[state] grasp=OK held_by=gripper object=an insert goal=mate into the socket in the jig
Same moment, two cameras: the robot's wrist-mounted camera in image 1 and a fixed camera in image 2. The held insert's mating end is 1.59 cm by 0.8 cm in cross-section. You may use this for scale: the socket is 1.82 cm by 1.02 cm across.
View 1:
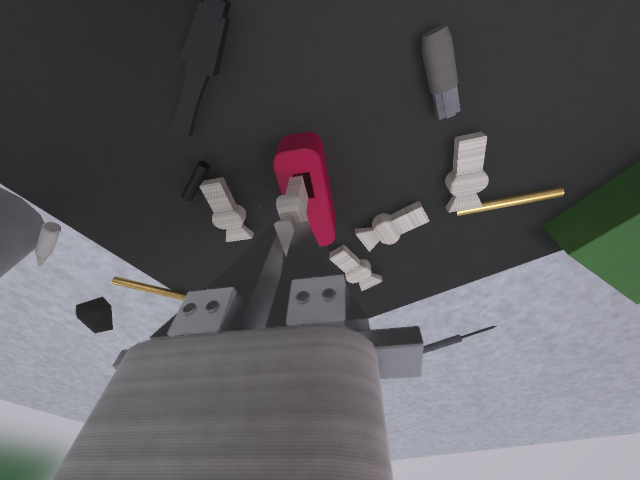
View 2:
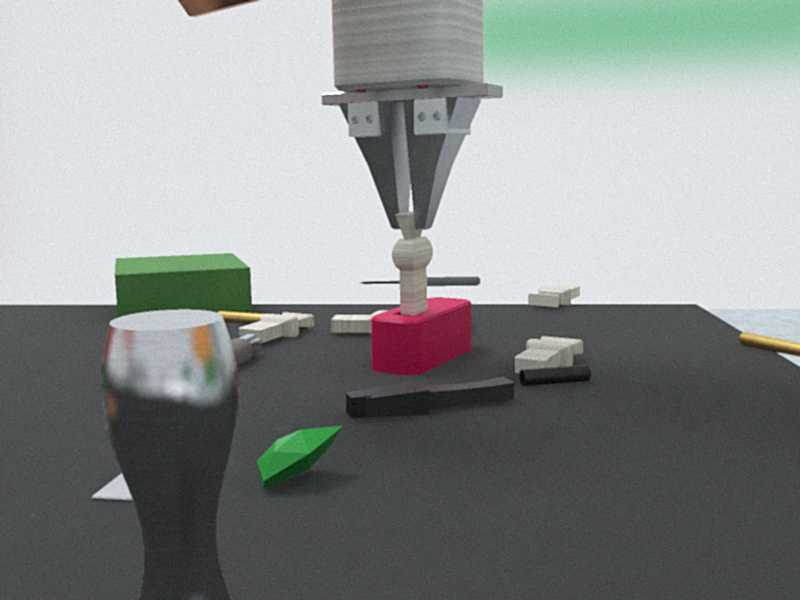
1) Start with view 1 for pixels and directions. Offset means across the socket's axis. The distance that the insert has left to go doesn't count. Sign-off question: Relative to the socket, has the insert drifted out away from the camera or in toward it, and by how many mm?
Out away from the camera, 1.1 mm

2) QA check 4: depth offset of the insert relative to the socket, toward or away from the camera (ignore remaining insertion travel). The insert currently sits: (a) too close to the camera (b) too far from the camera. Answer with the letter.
b

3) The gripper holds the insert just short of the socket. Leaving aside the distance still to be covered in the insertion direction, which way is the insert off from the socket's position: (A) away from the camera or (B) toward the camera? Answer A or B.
A

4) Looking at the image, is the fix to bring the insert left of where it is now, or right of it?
The fix is to bring it right.

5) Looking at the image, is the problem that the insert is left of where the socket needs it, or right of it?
It's left of it.
